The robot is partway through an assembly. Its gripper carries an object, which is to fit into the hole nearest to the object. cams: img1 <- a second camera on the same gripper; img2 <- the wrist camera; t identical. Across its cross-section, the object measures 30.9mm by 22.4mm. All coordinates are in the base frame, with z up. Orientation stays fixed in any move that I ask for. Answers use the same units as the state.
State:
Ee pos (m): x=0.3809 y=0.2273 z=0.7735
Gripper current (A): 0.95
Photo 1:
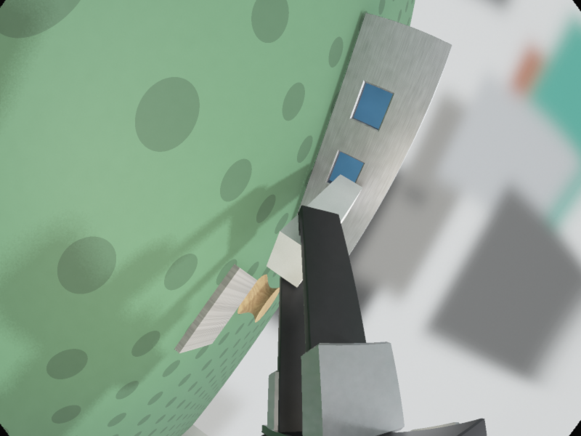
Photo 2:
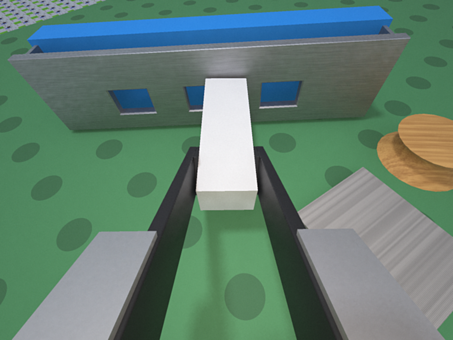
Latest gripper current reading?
0.95 A
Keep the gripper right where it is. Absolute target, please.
x=0.3809 y=0.2273 z=0.7735
